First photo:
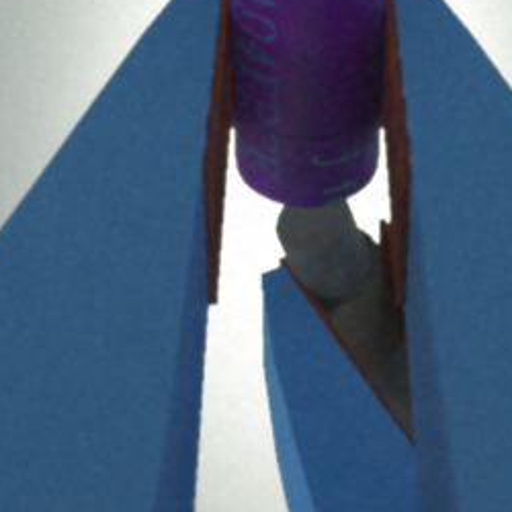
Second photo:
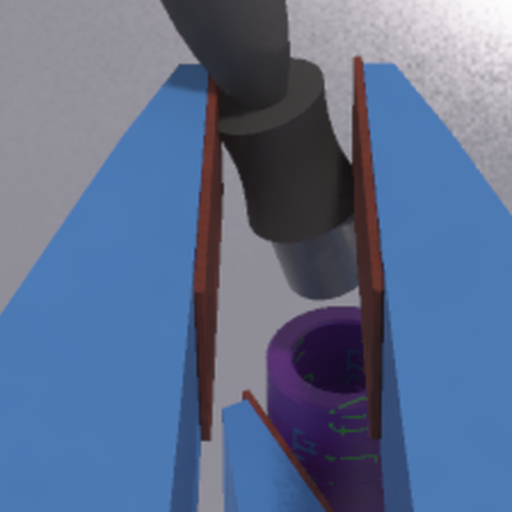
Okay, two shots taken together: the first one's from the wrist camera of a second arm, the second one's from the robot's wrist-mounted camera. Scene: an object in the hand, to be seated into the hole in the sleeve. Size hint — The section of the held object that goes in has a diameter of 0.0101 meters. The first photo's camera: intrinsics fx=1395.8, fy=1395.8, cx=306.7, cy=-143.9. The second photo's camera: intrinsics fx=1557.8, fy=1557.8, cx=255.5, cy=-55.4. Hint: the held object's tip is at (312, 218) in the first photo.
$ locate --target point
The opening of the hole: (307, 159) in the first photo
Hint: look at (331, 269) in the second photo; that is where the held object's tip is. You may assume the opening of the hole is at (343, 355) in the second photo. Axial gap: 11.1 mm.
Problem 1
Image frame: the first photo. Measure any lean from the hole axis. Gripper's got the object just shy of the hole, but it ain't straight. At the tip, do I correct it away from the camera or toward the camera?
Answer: Away

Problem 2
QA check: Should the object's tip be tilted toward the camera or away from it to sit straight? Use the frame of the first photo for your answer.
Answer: The tip should be tilted 8° away from the camera.

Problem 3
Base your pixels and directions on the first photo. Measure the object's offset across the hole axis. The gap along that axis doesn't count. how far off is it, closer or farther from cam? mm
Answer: farther, 1.7 mm

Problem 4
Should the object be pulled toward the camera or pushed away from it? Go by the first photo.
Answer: pulled

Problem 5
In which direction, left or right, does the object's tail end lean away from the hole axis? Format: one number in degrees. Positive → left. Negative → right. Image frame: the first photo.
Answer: -16

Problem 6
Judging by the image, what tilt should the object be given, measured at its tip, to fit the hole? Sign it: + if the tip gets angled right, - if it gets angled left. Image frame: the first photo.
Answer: 16°
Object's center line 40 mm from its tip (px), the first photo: (387, 395)
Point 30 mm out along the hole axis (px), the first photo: (307, 336)
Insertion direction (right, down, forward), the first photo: [0.00, -0.87, -0.49]
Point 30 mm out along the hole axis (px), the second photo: (345, 131)
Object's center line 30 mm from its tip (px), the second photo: (245, 46)
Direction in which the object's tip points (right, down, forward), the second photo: [0.31, 0.84, 0.44]
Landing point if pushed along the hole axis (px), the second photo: (331, 347)
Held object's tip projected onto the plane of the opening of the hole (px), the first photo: (312, 149)

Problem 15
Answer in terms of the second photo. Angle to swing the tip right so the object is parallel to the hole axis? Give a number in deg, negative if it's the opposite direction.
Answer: -17

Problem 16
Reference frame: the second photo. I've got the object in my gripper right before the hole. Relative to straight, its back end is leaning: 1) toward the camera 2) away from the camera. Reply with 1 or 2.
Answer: 1

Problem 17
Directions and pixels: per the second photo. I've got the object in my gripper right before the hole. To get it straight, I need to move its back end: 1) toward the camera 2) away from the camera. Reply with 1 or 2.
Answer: 2
